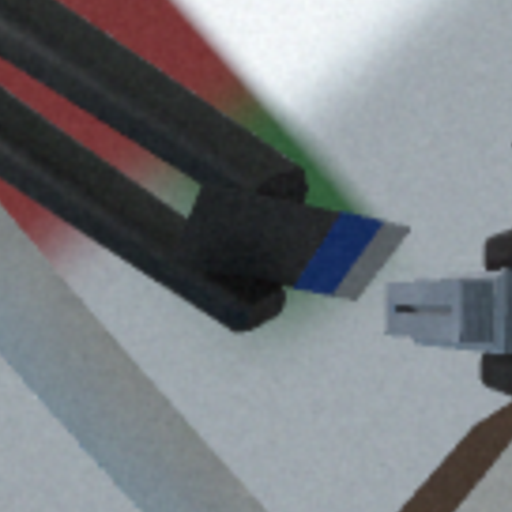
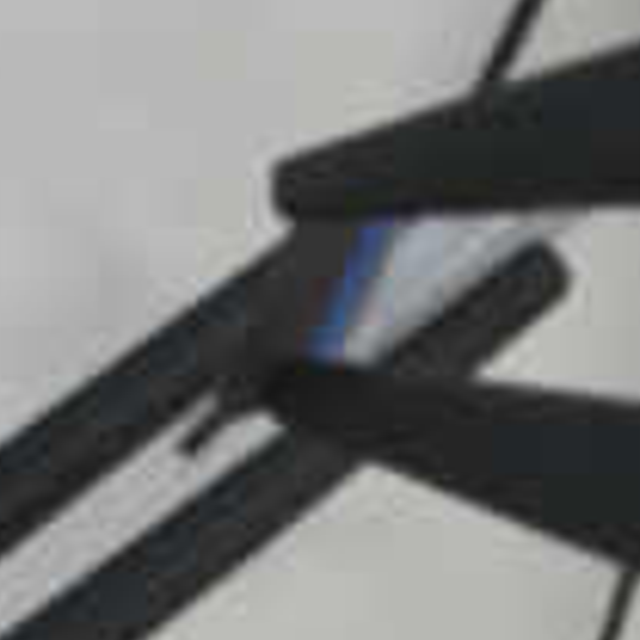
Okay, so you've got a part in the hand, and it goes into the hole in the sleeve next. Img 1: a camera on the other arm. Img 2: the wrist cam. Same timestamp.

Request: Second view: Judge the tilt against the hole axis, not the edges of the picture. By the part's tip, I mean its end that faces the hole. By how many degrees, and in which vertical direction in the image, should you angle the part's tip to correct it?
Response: 6° down
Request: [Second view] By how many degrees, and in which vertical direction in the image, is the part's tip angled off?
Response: 6° up
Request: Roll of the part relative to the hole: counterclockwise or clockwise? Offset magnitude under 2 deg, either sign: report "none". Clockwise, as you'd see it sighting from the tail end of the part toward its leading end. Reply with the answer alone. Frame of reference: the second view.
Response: counterclockwise
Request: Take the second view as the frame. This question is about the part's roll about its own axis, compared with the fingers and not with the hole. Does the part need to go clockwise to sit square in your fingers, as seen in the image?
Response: No
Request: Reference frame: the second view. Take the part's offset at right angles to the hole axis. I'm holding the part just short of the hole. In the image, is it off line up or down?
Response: down
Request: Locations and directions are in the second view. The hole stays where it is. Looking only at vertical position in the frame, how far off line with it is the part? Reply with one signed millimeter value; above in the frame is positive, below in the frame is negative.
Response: -7.0 mm
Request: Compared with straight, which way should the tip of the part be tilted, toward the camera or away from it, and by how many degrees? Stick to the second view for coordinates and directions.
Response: Toward the camera, 7°
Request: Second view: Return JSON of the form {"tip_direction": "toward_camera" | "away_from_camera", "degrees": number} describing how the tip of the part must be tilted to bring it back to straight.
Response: {"tip_direction": "toward_camera", "degrees": 7}
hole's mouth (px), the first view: (419,309)
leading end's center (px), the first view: (382,265)
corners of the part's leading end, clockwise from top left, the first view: (410,227), (410,231), (356,300), (357,296)
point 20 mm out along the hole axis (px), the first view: (289,306)
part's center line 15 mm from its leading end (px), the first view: (281,245)
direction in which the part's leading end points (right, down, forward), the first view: [0.94, 0.18, 0.29]
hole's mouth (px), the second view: (394,234)
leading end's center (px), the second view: (367,297)
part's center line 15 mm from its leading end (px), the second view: (308,314)
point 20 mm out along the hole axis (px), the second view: (298,228)
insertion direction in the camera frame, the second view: [0.65, -0.01, 0.76]
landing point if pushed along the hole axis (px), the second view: (401,297)
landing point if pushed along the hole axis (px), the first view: (429,267)
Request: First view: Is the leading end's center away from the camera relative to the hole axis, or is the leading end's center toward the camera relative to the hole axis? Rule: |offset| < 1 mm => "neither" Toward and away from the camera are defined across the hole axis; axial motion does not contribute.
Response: toward
